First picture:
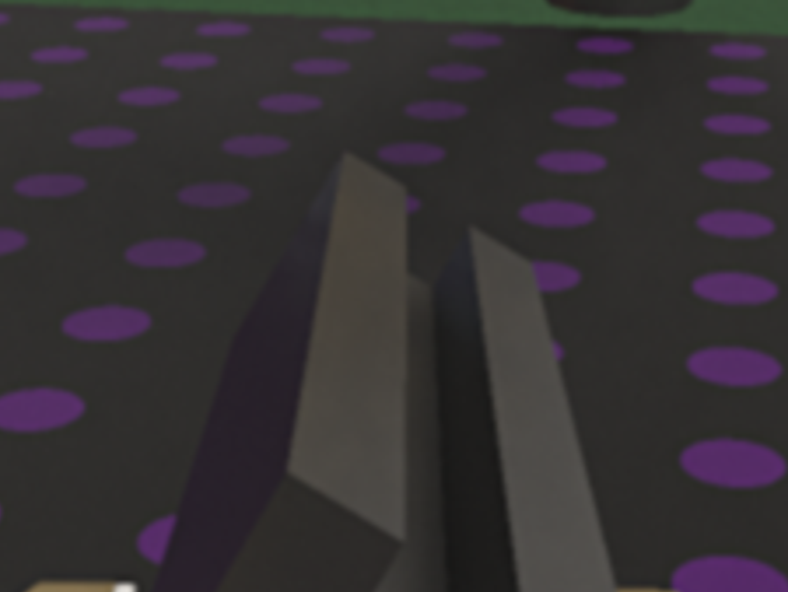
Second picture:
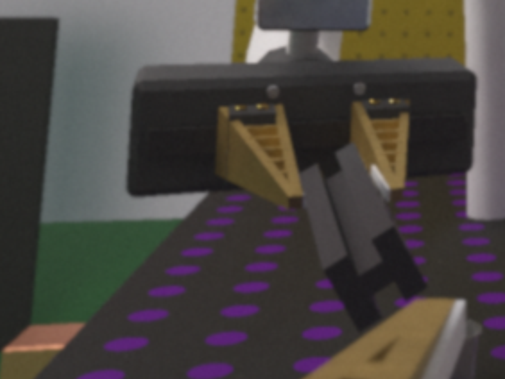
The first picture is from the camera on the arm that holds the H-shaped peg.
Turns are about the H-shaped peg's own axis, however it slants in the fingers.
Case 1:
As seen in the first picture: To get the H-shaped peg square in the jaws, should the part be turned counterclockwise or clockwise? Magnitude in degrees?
30 degrees counterclockwise
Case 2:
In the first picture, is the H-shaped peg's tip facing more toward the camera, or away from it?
away
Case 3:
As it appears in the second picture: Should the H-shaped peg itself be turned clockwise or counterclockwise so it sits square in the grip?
clockwise
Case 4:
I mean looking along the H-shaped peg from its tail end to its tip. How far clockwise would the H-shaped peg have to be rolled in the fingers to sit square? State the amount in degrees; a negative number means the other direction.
-30
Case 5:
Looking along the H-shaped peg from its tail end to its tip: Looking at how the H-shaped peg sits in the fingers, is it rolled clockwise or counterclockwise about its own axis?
clockwise
